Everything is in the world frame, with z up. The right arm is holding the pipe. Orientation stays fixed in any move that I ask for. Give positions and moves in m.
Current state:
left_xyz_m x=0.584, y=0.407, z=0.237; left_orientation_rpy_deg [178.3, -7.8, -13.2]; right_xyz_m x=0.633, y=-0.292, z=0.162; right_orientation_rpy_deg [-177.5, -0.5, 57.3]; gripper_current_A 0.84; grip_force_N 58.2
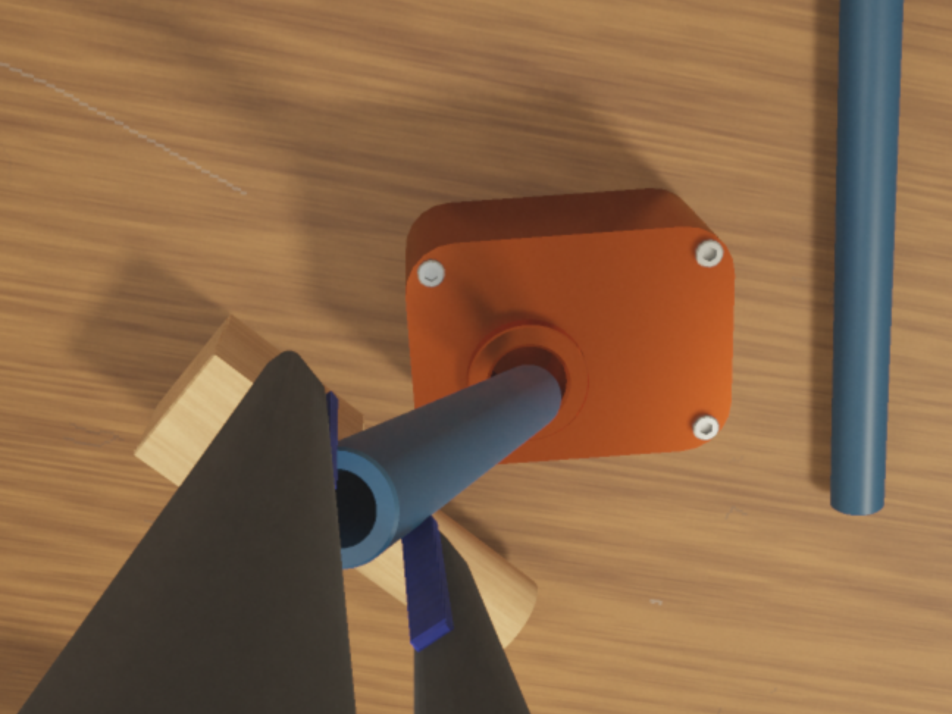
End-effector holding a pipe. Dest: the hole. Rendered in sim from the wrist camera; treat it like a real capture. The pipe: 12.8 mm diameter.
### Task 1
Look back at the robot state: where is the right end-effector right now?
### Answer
x=0.633, y=-0.292, z=0.162
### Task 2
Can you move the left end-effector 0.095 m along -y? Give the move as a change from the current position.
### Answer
x=0.000, y=-0.095, z=0.000
